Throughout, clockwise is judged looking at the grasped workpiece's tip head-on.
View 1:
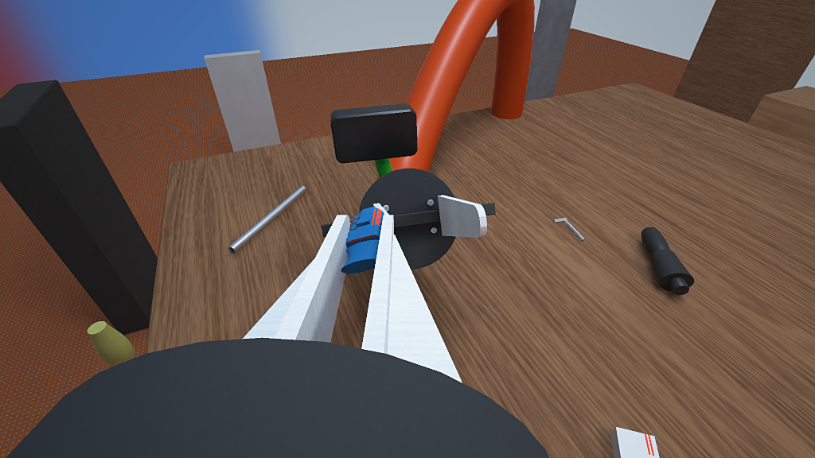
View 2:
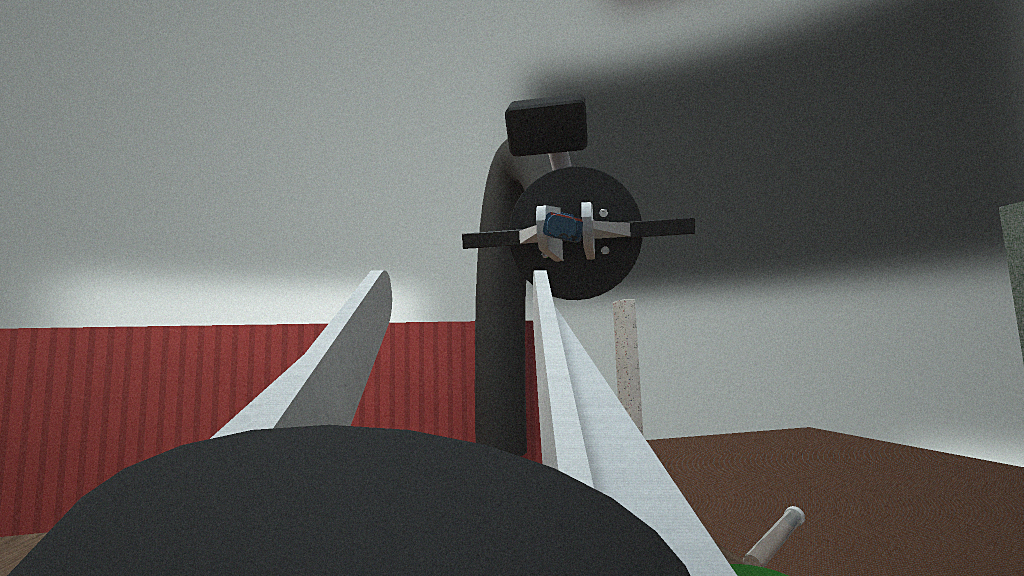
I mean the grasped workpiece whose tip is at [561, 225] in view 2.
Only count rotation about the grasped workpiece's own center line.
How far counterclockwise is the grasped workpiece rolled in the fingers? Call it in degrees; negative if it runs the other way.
-16
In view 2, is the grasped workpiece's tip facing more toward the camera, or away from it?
Toward
